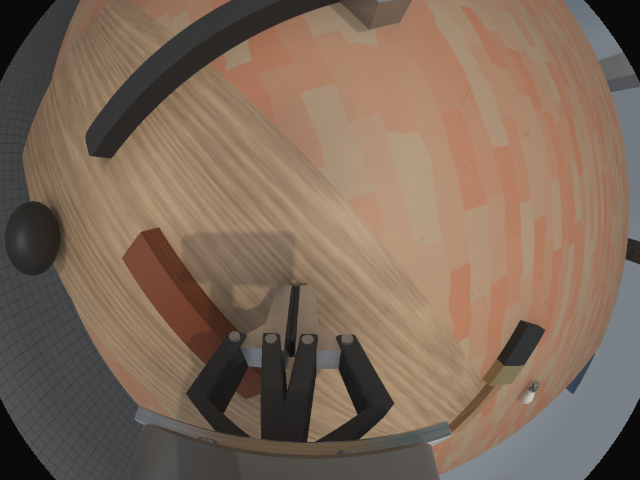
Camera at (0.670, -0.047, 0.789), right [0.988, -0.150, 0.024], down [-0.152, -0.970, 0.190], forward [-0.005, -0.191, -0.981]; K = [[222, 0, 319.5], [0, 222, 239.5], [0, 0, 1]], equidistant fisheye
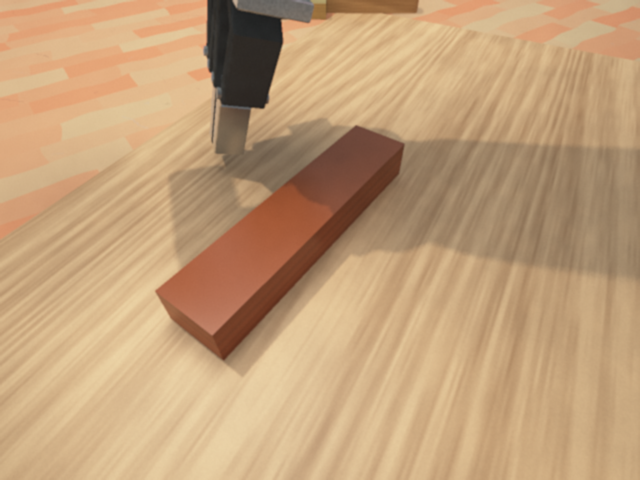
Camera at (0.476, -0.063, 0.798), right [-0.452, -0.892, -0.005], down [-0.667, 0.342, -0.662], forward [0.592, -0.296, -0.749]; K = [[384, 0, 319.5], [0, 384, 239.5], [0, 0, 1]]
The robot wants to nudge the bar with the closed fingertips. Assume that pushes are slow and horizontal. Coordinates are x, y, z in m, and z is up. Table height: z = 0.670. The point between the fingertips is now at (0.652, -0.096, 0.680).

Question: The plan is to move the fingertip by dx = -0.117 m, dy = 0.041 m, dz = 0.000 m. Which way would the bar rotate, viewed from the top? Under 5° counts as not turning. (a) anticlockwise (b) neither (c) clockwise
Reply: a
